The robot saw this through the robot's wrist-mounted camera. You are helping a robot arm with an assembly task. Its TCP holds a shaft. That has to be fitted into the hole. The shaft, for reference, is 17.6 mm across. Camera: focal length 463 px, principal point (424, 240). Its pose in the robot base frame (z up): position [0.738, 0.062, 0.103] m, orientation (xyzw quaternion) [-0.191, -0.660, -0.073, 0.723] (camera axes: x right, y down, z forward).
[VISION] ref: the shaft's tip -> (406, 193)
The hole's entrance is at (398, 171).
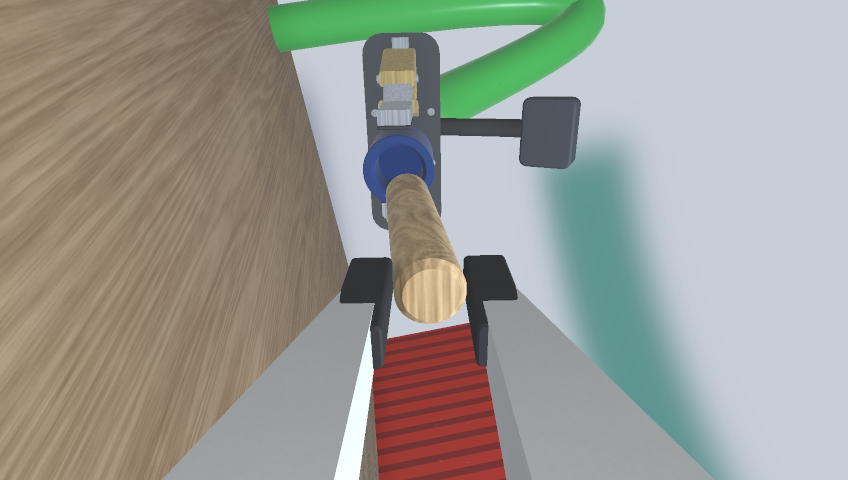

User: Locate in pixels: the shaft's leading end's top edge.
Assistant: (406, 177)
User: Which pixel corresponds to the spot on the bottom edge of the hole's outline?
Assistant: (399, 194)
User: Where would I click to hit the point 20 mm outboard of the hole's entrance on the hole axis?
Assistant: (396, 182)
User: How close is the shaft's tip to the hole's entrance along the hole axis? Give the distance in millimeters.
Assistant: Hard to tell when looking along the axis: about 20 to 42 mm. A side view would settle it.
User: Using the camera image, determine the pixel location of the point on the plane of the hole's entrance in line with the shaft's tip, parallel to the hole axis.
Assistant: (408, 178)
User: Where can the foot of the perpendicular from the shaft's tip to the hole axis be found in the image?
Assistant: (395, 185)
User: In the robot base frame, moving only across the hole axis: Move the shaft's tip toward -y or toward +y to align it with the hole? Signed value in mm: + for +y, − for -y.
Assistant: -4
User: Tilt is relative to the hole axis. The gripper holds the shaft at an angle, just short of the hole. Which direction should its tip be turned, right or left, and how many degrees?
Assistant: Right, 6 degrees
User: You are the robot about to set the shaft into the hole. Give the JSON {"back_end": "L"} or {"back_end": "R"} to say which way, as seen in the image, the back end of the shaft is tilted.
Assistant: {"back_end": "R"}
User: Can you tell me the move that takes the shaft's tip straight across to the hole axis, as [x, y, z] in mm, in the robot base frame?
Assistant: [-0.5, -4.2, -4.0]
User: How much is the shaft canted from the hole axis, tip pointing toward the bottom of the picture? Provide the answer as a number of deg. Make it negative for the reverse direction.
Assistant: 1
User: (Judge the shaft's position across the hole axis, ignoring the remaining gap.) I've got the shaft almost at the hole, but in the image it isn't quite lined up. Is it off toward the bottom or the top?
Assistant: bottom
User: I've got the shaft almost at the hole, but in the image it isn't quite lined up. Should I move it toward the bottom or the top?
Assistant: top
